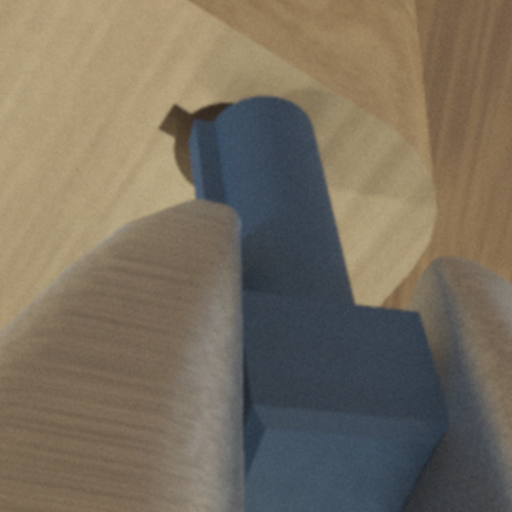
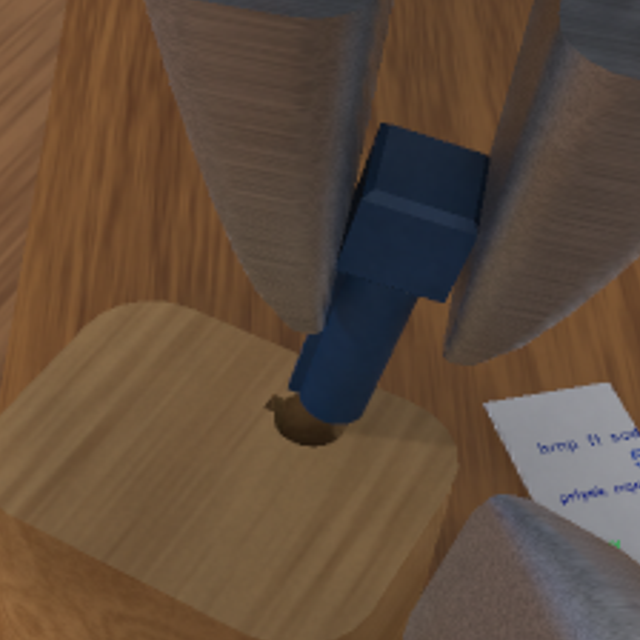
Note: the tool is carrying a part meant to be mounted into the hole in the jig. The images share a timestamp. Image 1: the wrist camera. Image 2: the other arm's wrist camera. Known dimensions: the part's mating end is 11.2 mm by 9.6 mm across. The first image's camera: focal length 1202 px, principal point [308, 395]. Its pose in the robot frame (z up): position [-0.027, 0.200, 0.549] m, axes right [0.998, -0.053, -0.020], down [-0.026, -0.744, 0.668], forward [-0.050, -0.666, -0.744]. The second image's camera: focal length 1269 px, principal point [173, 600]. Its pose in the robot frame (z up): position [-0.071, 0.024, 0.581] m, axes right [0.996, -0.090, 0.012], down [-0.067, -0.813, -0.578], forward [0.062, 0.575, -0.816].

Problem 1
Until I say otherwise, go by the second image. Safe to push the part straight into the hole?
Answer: Not yet. Swing the part's back end 9.9° left and 3.5° away from the camera, pivoting on its tip. Twist it 17.8° clockwise, as seen from its back end. Shift the part 2.6 mm left and 2.9 mm toward the camera. Then push it straight in.
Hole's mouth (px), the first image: [229, 152]
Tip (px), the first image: [261, 142]
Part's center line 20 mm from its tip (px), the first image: [289, 293]
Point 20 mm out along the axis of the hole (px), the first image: [211, 283]
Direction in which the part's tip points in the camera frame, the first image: [-0.14, -0.73, 0.67]
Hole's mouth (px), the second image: [310, 419]
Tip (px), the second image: [332, 397]
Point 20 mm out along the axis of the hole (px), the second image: [326, 308]
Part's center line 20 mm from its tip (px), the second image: [377, 295]
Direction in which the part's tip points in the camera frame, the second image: [-0.17, 0.50, 0.85]
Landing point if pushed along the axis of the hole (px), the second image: [331, 406]
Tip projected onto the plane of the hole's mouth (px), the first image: [262, 131]
